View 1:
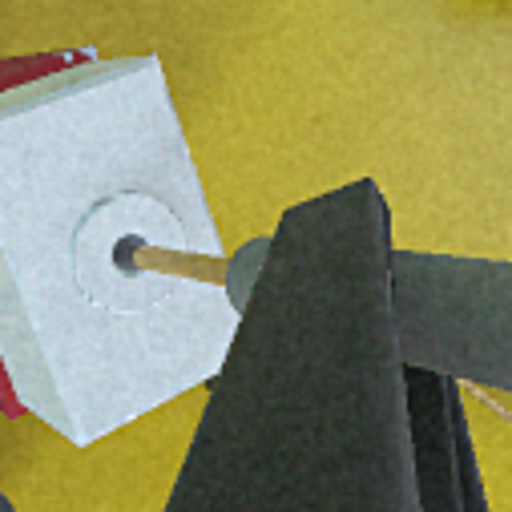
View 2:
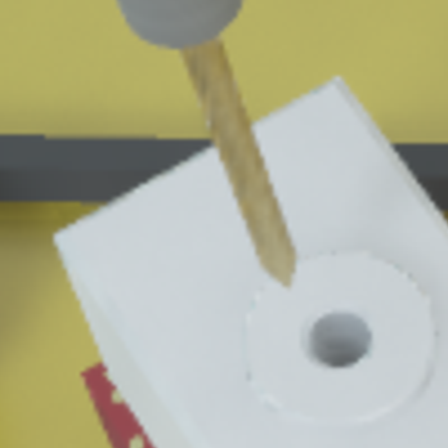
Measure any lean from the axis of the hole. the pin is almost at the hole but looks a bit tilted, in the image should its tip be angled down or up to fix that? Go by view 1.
its tip should be angled up.

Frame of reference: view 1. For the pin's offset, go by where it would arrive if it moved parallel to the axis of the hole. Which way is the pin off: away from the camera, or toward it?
toward

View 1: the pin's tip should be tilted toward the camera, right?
yes

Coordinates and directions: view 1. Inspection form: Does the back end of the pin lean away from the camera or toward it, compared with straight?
The back end leans 4° toward the camera.

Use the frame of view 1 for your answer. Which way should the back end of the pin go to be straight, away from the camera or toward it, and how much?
Away from the camera, 4 degrees.
